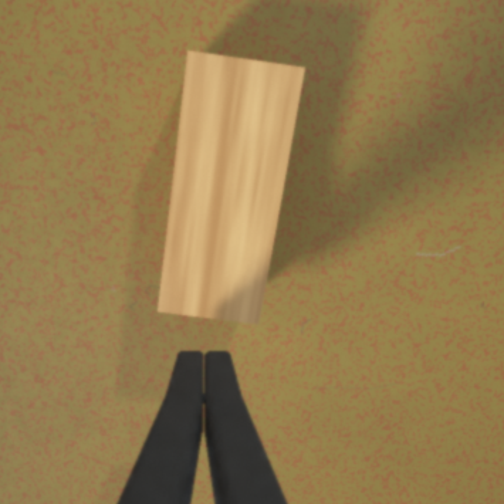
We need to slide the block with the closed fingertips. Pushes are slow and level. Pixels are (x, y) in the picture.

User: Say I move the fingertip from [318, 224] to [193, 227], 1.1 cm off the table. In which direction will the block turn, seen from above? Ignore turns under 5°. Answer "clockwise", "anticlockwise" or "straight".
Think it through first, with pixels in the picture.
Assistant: In the picture, it goes mostly left.
The center of mass is at [224, 192].
The push's line passes below the center of mass.
Pushing left, below the center of mass, turns it clockwise.
Answer: clockwise
